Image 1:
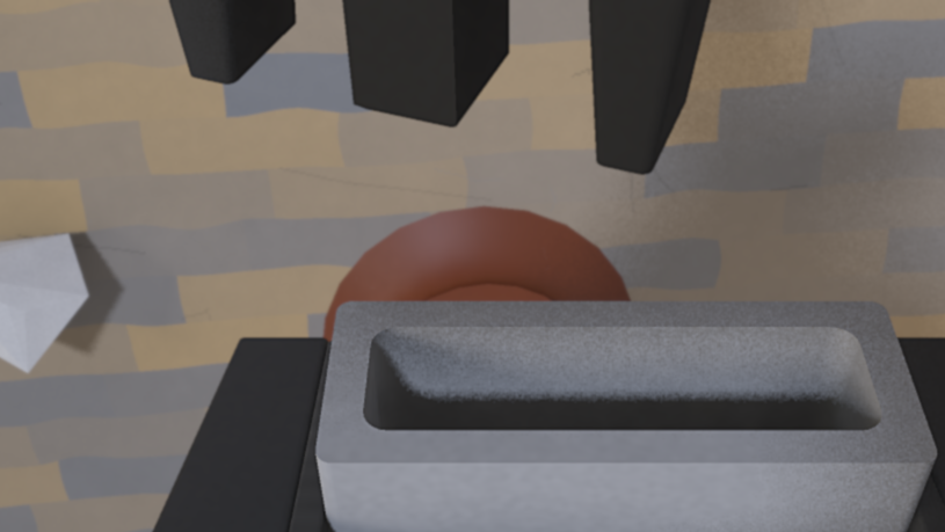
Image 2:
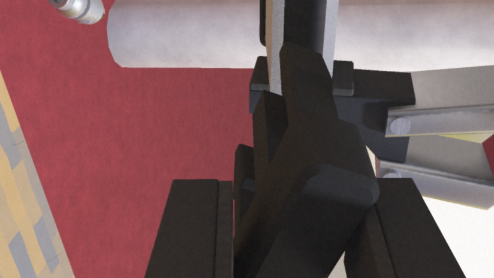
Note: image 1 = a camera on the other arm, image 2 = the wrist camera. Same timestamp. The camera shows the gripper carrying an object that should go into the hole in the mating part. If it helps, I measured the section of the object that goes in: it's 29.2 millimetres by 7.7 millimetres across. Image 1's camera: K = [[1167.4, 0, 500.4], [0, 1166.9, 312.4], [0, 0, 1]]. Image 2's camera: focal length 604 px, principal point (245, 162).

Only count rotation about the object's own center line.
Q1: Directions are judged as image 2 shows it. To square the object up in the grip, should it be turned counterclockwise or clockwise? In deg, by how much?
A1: 20.9° counterclockwise
